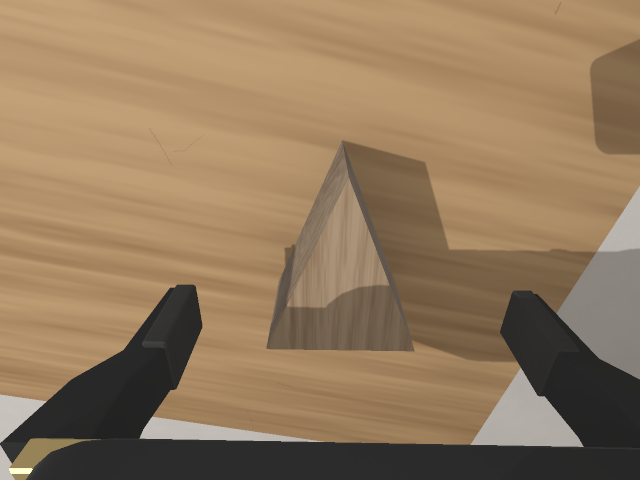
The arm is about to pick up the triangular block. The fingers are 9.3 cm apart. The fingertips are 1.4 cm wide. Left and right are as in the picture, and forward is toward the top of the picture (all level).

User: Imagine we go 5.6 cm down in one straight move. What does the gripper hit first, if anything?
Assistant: The table
